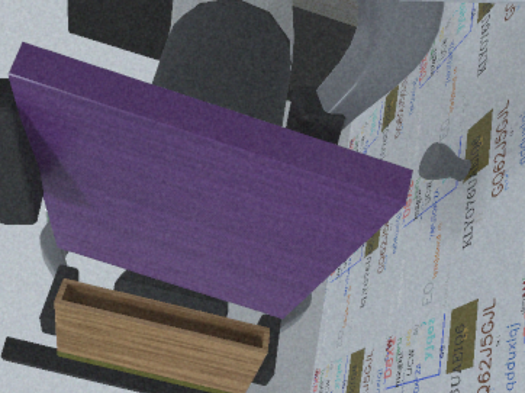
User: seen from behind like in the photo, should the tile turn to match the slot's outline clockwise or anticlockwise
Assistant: anticlockwise
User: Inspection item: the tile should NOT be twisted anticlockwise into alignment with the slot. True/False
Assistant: False
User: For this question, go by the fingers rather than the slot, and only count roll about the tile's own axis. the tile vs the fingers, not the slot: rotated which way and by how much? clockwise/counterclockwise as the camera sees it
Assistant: clockwise, 17°
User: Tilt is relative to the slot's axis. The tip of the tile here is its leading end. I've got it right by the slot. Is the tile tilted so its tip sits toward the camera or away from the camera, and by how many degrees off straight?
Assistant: Tip away from the camera, 21°
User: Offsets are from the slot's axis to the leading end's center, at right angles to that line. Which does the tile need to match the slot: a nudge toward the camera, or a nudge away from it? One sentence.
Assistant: It needs a nudge away from the camera.
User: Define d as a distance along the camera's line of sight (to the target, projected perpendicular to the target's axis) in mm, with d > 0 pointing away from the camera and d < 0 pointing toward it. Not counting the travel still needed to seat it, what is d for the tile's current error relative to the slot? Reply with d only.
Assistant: -4.4
